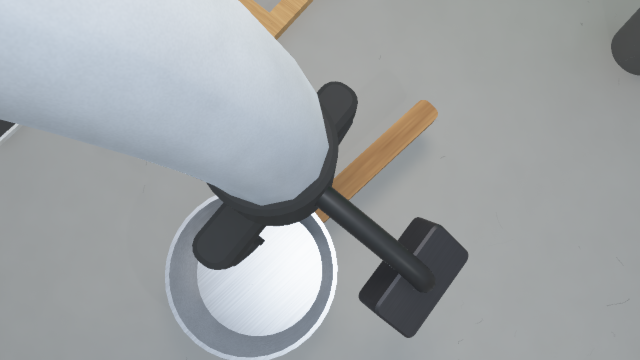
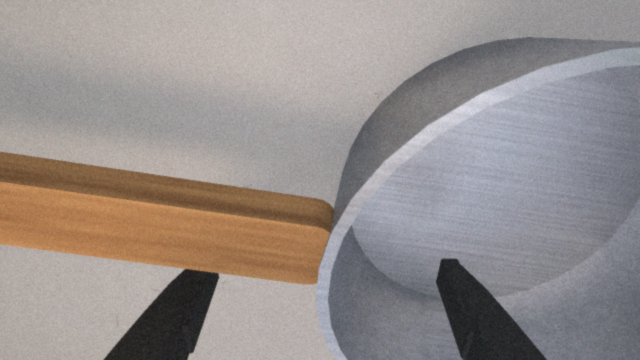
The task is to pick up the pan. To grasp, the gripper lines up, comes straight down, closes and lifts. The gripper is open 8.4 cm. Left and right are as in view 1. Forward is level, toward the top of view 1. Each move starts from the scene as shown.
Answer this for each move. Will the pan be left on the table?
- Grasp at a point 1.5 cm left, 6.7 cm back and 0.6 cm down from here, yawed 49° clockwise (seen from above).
Yes.
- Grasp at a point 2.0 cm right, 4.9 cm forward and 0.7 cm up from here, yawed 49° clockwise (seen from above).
Yes.
